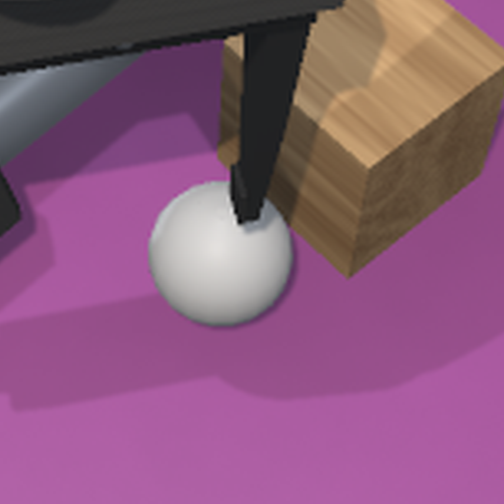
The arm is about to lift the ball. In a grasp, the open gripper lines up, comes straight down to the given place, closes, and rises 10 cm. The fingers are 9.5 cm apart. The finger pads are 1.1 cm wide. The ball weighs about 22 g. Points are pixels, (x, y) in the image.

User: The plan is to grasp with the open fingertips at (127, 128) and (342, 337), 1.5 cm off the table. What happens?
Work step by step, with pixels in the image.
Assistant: Way in: clear.
The fingers overlap it by 2.5 cm from their tips.
Width at the pads: 3.8 cm
Once gripped, the pads press on it about 20° from head-on.
Weight: about 22 g
Center of mass: (220, 254), 1.0 cm horizontally from the middle of where it's gripped
The pads can hold that.
Answer: It's held firmly, and lifts cleanly.
